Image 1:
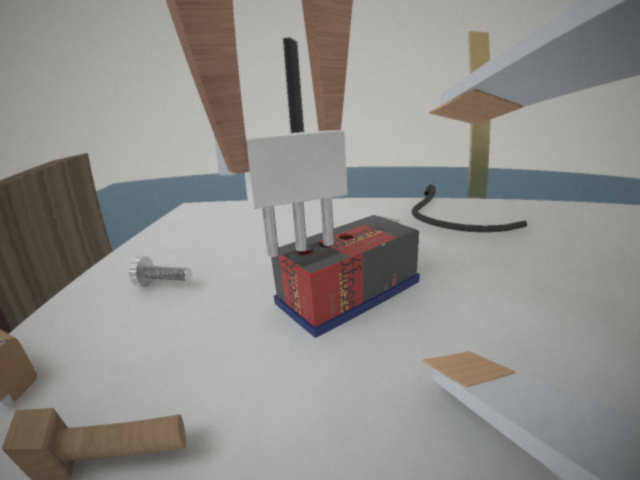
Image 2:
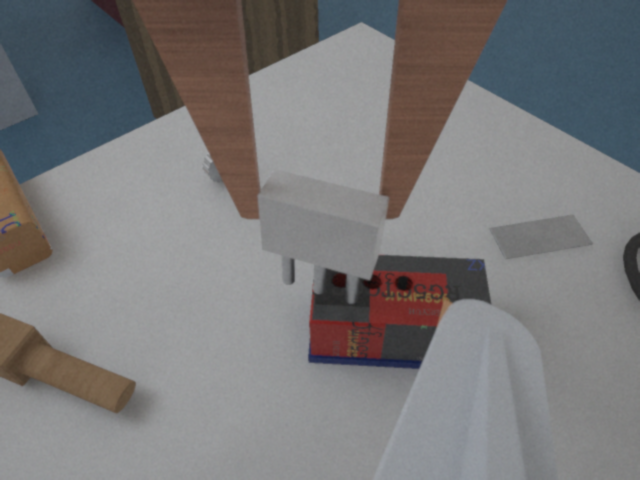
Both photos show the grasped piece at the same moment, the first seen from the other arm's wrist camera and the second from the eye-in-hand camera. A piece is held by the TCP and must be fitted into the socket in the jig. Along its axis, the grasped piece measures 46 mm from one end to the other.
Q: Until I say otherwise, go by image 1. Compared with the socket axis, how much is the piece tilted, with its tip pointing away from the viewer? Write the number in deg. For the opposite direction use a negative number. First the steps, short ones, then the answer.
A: If it were straight, the piece would be seen about 65° from end-on
It's seen about 69° from end-on
Its upper end leans 69 - 65 = 4° away from the viewer, so its tip points toward the viewer
Answer: -4

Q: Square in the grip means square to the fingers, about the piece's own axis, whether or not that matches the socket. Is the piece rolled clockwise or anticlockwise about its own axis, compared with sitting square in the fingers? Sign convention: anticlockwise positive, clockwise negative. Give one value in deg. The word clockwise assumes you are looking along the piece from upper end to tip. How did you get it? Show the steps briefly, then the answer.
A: Across its tip, its midline runs from [268, 255] to [333, 242]
Square in the fingers, that would run from [272, 259] to [327, 239]
So it's rolled about 19° clockwise
Answer: -19

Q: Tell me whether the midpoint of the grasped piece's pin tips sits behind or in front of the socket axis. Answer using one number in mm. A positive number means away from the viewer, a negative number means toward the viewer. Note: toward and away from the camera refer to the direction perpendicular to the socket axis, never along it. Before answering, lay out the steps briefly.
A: Image 1: tip at [301, 249], socket at [326, 243]
Image 2: tip at [319, 288], socket at [372, 280]
Let g be the gap along the axis, d the offset away from image 1's camera, and s the offset to the right in image 1
s ≈ -11.0 mm
In image 1 it looks -1.6 mm out along the axis: 0.91 g + 0.41 d + 0.02 s = -1.6
In image 2 it looks -18.8 mm across the axis (right is positive): 0.49 d + 0.87 s = -18.8
Solving: g = 7.0 mm, d = -18.8 mm
Answer: -18.8

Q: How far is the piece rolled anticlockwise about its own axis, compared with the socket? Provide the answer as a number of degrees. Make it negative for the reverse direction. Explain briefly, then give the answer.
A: Across its tip, its midline runs from [268, 255] to [333, 242]
Matched to the socket, that would run from [271, 258] to [329, 240]
So it's rolled about 15° clockwise
Answer: -15
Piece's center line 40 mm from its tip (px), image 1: [293, 150]
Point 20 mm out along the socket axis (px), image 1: [323, 202]
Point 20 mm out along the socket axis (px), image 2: [375, 248]
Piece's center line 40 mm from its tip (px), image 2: [323, 211]
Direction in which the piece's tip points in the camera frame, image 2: [-0.03, 0.67, 0.74]
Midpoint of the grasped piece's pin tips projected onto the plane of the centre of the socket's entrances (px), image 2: [319, 299]
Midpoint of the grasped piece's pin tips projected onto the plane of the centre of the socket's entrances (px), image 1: [303, 264]
